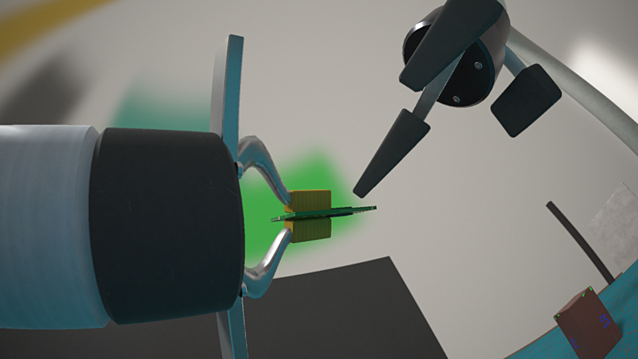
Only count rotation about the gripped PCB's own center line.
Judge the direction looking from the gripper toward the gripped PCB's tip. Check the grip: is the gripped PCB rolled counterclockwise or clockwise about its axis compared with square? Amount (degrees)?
Counterclockwise, 13°
